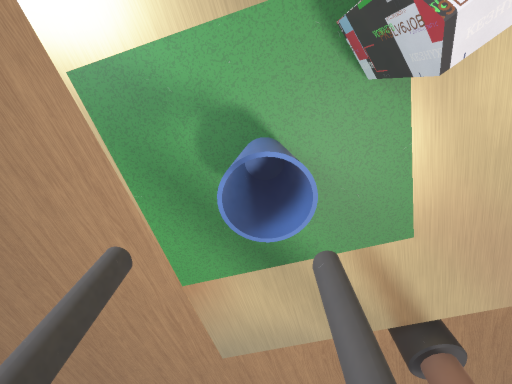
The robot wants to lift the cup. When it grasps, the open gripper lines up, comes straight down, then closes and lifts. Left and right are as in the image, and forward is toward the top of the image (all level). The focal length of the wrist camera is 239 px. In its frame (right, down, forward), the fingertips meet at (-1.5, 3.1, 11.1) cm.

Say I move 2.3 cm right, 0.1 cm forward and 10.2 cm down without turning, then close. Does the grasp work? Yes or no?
Yes

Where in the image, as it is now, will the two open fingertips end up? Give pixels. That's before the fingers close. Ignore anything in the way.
(217, 177) and (315, 179)
